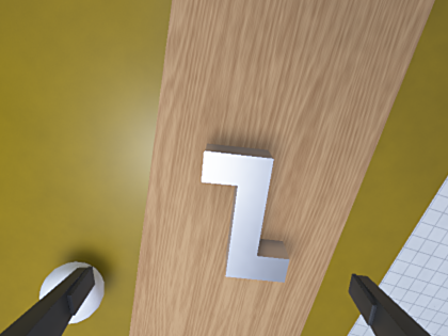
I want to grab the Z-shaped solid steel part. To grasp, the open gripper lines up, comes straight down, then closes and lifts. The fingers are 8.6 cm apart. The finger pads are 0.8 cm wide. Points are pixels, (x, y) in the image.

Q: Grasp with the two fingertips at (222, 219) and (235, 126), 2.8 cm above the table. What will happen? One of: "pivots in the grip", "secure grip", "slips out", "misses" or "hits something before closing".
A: slips out
